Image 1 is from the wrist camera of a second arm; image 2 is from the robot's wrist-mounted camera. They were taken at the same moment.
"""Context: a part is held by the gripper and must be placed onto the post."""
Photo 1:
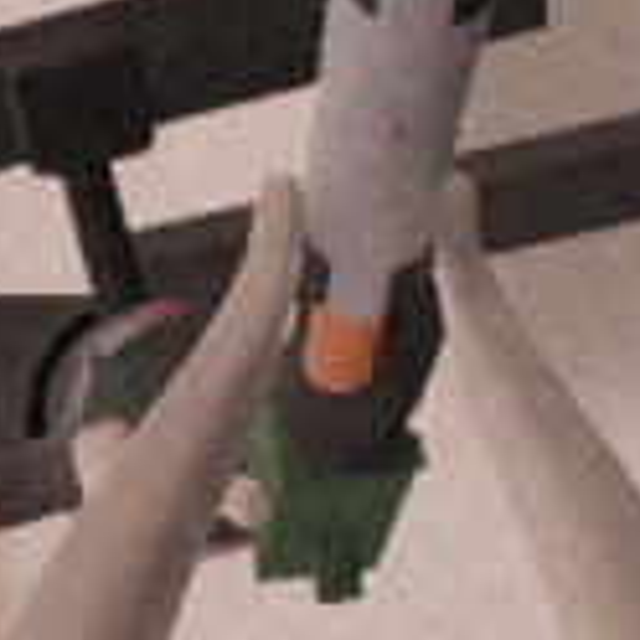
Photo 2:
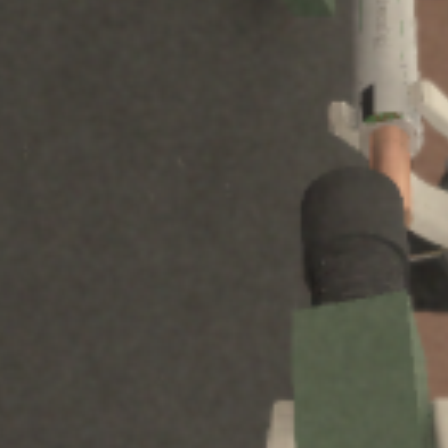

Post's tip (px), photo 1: [338, 361]
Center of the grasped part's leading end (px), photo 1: [374, 310]
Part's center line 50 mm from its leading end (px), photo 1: [325, 470]
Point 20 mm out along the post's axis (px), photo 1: [325, 430]
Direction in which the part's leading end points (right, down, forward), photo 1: [0.14, -0.56, -0.82]
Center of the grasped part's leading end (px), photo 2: [352, 205]
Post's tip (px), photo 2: [391, 218]
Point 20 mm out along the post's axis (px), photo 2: [394, 294]
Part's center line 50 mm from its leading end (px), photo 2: [365, 419]
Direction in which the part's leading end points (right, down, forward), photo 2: [-0.05, -0.79, 0.61]
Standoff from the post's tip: 3 mm
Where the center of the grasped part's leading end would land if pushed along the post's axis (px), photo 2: [352, 193]
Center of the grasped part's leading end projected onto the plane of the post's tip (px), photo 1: [376, 297]
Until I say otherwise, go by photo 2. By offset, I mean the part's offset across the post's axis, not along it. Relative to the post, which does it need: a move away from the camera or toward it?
away
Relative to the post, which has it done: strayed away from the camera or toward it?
toward
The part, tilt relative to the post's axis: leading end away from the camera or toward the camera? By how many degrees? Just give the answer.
0°
